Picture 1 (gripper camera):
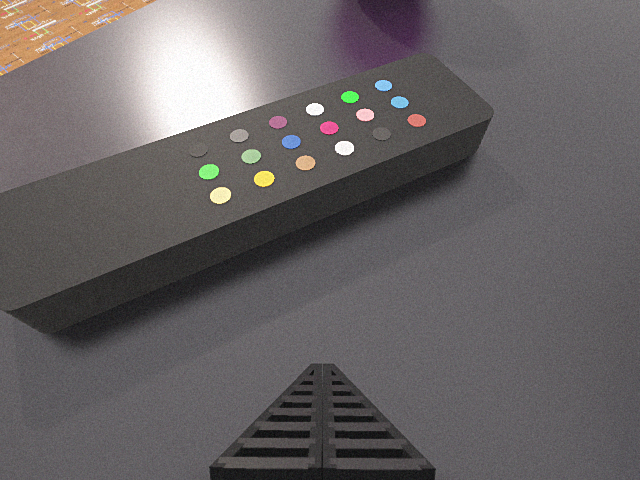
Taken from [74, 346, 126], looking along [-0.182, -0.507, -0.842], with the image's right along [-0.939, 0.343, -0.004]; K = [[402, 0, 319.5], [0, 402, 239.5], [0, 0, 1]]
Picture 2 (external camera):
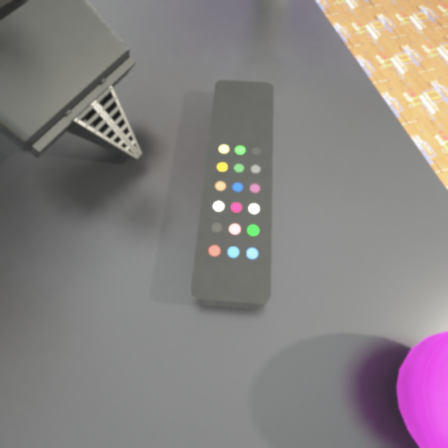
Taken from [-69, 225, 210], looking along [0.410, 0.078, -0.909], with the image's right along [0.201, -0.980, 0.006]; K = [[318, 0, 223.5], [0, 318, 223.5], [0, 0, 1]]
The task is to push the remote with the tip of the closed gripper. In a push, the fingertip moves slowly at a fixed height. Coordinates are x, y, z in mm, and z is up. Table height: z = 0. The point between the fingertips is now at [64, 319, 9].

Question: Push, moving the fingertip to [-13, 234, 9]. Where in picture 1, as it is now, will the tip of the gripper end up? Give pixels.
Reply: [421, 119]

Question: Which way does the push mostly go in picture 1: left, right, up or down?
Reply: up

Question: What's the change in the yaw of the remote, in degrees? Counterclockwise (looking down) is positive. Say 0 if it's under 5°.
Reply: 12
